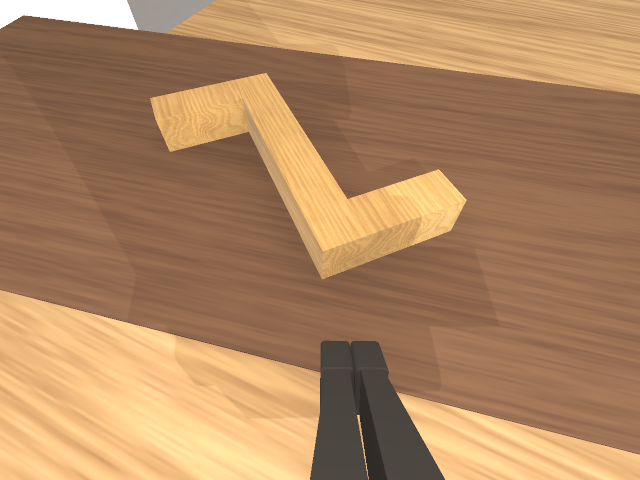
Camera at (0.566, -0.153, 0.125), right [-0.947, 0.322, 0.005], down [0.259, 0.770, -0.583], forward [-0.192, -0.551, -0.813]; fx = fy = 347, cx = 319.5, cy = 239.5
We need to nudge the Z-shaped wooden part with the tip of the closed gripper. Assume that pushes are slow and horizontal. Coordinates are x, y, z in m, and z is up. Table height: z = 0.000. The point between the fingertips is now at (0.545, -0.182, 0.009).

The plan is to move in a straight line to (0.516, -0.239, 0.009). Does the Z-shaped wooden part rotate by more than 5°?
Yes.

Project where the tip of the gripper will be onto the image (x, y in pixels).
(364, 213)

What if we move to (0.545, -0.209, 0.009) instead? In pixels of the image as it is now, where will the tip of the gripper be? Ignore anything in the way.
(322, 290)
